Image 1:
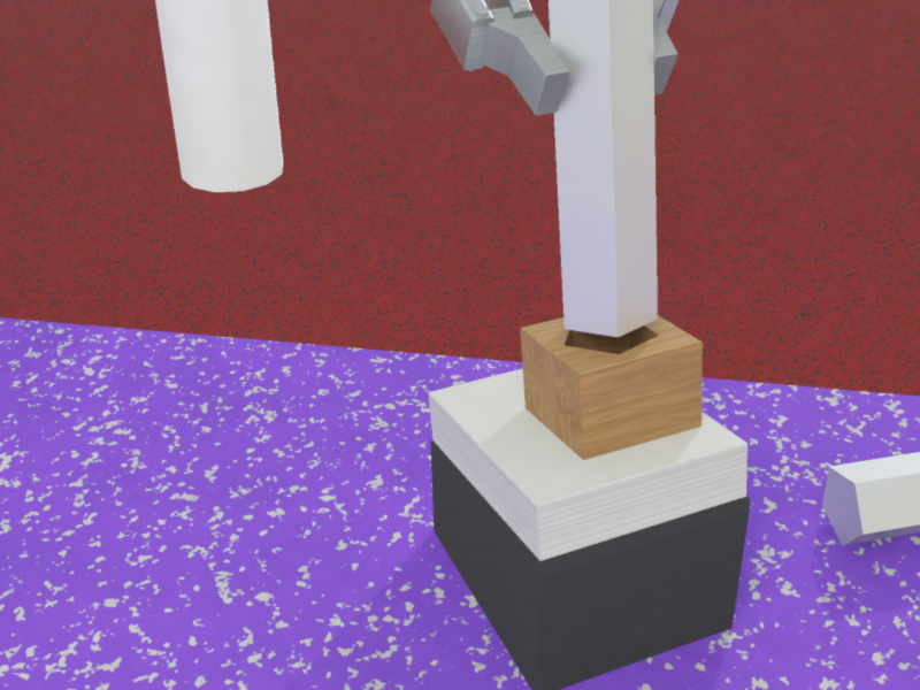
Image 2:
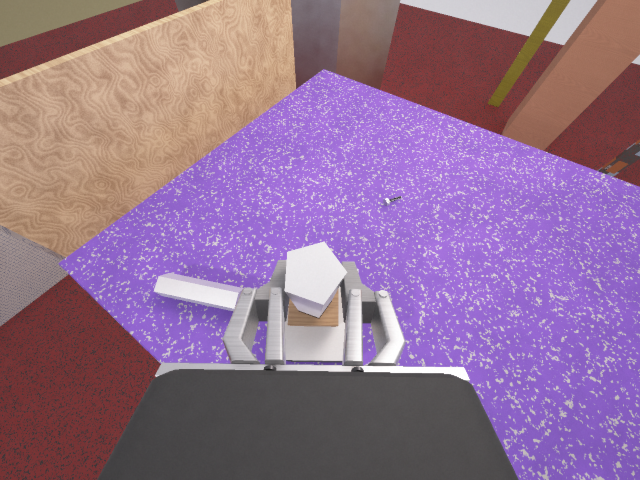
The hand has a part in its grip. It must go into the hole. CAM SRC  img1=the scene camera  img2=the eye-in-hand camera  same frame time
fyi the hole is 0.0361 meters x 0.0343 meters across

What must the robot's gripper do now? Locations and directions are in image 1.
It's lined up and straight, so slide it straight in.
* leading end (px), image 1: [608, 318]
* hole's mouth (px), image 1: [608, 334]
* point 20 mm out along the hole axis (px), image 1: [607, 284]
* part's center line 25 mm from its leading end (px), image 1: [606, 255]
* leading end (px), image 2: [313, 299]
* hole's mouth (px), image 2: [313, 300]
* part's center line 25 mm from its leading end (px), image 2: [313, 296]
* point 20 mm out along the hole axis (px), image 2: [313, 297]
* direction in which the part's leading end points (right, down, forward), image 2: [-0.02, 0.36, 0.93]
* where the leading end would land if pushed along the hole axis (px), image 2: [313, 300]
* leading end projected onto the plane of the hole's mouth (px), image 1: [608, 334]
